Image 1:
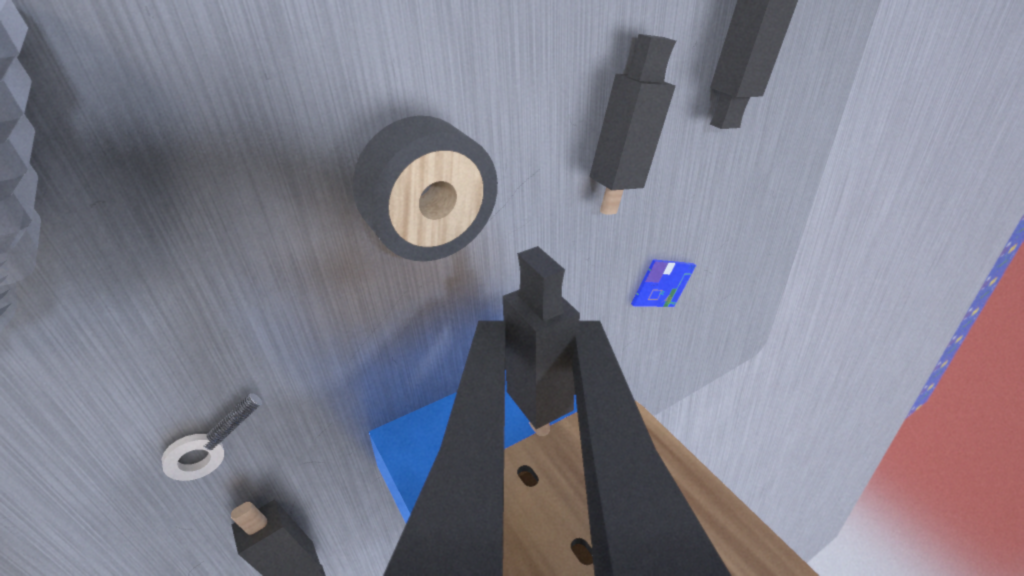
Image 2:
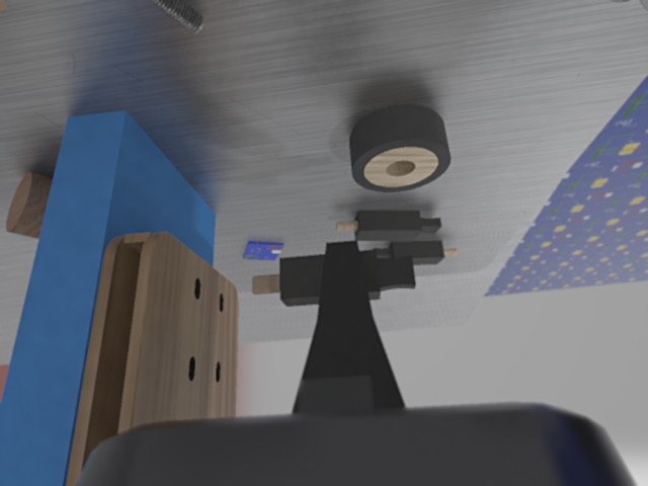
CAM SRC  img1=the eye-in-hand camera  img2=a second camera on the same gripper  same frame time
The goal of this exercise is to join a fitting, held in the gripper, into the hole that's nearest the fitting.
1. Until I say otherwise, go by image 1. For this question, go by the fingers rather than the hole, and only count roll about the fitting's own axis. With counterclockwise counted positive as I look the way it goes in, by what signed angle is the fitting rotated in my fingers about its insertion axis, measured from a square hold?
31°
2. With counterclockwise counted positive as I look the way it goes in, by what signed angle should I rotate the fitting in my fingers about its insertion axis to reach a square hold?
-31°
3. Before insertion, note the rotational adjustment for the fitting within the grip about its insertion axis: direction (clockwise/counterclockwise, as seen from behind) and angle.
Clockwise, 31°
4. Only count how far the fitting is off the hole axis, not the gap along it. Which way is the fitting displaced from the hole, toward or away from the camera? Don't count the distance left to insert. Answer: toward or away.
away
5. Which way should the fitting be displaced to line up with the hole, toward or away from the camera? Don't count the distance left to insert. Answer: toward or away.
toward
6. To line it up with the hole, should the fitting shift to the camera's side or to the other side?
the camera's side
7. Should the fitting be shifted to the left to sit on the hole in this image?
Yes
